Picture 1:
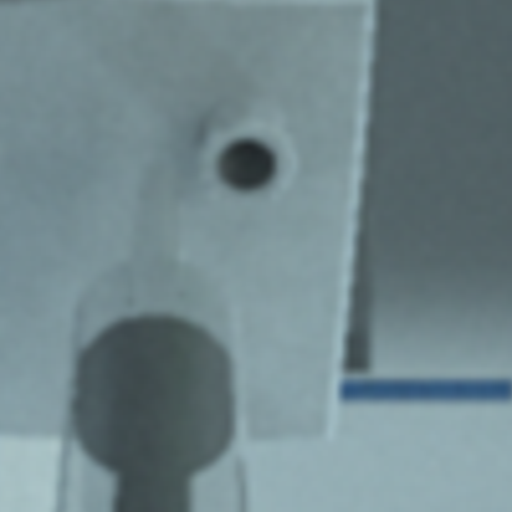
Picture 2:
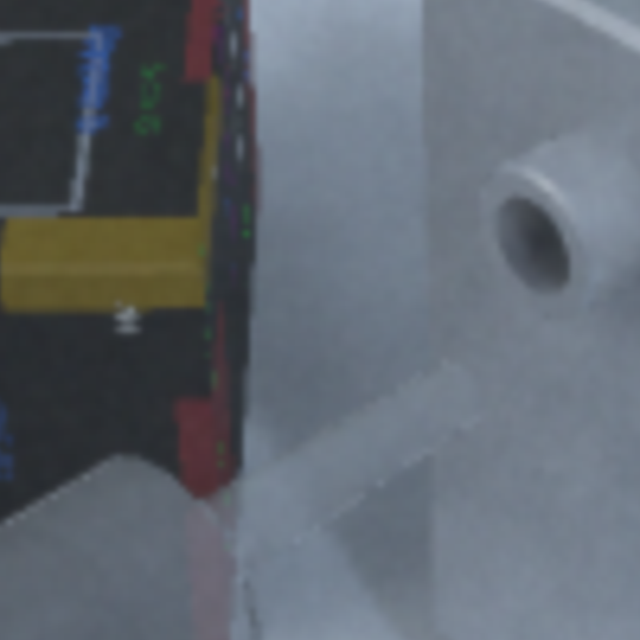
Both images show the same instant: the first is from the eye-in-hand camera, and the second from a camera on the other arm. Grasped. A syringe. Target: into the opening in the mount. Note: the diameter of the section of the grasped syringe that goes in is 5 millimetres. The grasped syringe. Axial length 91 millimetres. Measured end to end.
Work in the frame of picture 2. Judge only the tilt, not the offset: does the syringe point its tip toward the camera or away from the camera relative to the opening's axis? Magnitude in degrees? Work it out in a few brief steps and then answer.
If it were straight, the syringe would be seen about 58° from end-on
It's seen about 56° from end-on
Its tail end leans 58 - 56 = 2° toward the camera, so its tip points away from the camera
Answer: Away, 2°
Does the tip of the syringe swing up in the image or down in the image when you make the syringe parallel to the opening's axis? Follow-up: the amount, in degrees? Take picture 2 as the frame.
Down, 1°
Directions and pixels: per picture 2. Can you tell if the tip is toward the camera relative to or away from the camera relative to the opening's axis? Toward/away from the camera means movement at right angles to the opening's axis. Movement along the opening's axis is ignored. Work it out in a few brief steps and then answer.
Picture 2: tip at (460, 391), opening at (532, 245)
Picture 1: tip at (159, 178), opening at (246, 165)
Let g be the gap along the axis, d the offset away from picture 2's camera, and s the offset downward in picture 2
s ≈ 5.4 mm
In picture 2 it looks 8.1 mm out along the axis: 0.82 g + 0.57 d - 0.01 s = 8.1
In picture 1 it looks 0.5 mm out along the axis: 0.51 g - 0.67 d + 0.54 s = 0.5
Solving: g = 4.9 mm, d = 7.3 mm
Answer: Away
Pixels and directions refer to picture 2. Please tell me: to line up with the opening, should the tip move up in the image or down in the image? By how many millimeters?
Up, 5.4 mm
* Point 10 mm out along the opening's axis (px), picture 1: (251, 217)
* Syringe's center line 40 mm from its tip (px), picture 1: (153, 466)
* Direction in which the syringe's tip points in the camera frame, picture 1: [0.04, -0.57, 0.82]
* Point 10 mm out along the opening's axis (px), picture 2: (407, 315)
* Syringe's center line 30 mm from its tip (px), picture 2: (73, 631)
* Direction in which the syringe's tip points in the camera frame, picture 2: [0.67, -0.44, 0.59]
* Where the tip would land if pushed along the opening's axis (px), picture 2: (517, 357)
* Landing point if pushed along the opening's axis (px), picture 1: (159, 154)
